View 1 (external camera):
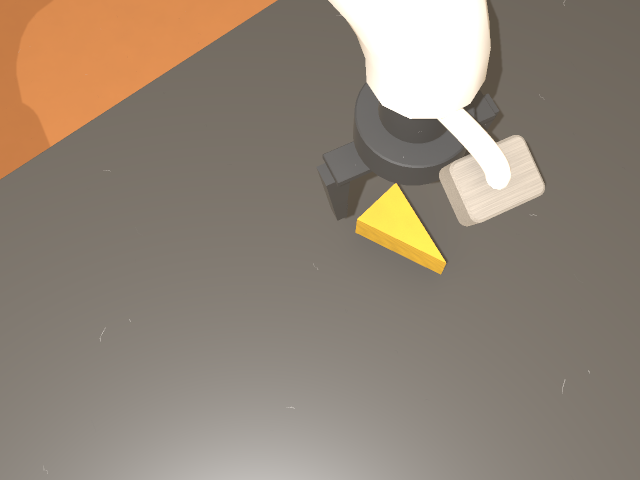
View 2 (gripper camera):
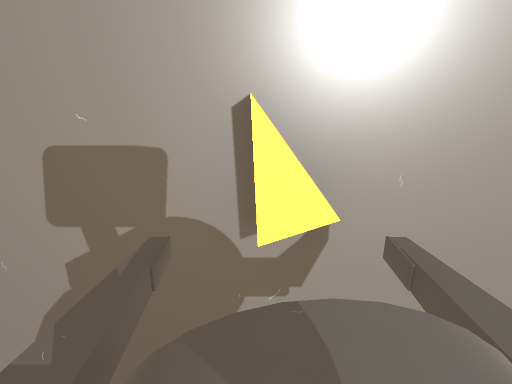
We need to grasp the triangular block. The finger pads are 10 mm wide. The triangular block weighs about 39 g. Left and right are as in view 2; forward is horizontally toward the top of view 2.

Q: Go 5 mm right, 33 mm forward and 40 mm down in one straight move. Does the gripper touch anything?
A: No
